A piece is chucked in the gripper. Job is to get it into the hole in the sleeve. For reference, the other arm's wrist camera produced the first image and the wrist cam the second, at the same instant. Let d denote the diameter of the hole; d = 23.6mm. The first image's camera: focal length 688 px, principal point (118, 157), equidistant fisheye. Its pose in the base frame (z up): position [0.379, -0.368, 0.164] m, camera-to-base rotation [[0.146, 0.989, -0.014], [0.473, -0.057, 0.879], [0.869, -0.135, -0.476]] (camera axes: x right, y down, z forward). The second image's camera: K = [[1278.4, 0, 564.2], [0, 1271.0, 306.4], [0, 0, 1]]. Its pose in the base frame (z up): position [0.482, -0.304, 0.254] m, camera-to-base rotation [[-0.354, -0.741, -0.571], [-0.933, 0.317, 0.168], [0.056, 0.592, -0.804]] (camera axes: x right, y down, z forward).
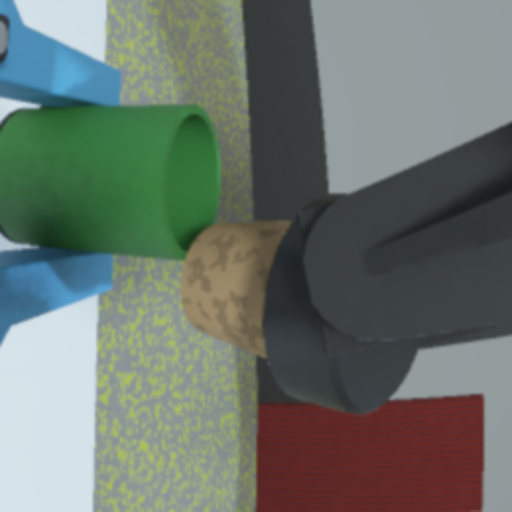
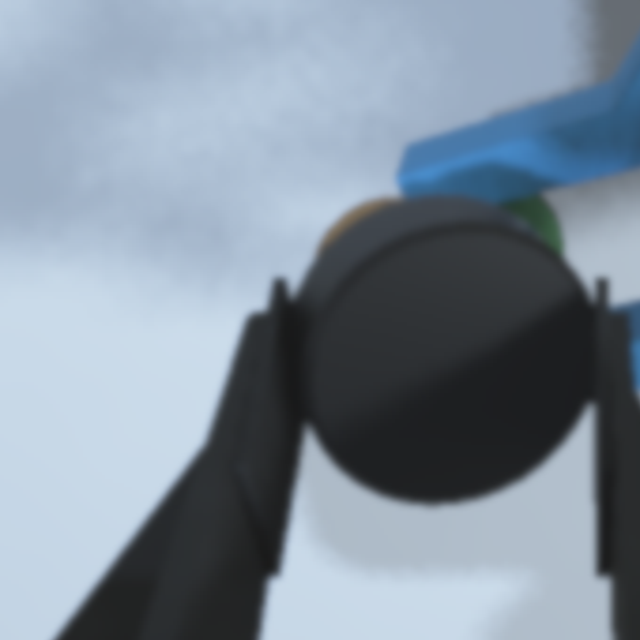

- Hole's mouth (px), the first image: (194, 183)
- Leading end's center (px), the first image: (219, 278)
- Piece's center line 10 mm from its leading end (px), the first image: (264, 287)
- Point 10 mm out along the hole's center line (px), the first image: (250, 185)
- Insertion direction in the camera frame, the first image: [-0.88, -0.02, 0.47]
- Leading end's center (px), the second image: (389, 270)
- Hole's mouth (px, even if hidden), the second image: (465, 357)
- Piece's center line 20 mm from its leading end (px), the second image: (428, 327)
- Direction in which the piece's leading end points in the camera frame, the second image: [-0.34, -0.35, 0.88]
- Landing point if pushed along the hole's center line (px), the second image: (393, 258)
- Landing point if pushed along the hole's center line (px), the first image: (199, 277)

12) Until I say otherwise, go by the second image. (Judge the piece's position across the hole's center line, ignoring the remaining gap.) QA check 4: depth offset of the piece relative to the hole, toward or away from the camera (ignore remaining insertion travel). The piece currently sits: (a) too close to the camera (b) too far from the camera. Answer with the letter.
a

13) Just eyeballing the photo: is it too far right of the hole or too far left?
It's too far left.

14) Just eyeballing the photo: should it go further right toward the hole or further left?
It should go further right.

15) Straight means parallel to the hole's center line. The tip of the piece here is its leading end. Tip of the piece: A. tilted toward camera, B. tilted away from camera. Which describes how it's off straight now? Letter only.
B

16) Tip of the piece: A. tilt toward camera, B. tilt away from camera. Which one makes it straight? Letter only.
A

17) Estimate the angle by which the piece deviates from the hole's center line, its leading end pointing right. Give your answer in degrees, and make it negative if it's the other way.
-18

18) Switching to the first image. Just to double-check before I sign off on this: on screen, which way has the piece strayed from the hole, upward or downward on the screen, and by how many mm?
Downward, 16 mm

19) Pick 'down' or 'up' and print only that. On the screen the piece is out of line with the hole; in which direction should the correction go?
up
